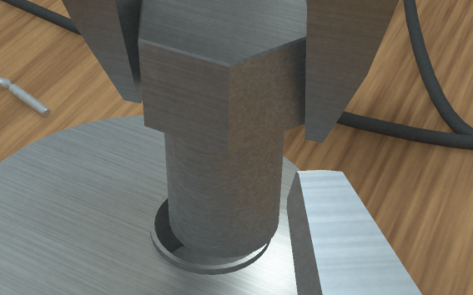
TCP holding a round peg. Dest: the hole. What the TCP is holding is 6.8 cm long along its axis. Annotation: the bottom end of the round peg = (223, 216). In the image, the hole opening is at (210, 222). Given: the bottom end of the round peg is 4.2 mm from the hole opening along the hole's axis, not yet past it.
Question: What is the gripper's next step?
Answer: Move the round peg 4 mm left and 2 mm away from the camera. Then slide it straight in.
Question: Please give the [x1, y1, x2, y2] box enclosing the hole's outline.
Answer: [154, 183, 267, 265]
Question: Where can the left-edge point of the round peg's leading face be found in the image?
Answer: (169, 216)
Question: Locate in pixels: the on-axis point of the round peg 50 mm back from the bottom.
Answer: (224, 72)
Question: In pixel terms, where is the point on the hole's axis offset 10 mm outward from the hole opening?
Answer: (210, 197)
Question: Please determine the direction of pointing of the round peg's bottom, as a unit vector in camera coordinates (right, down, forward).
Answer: [0.05, 0.79, 0.61]
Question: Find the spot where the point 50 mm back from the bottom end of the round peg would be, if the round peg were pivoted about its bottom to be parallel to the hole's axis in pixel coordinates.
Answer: (224, 72)
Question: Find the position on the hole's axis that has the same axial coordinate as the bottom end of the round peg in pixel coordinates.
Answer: (210, 212)
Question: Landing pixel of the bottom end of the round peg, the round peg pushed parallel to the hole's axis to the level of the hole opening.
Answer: (223, 226)
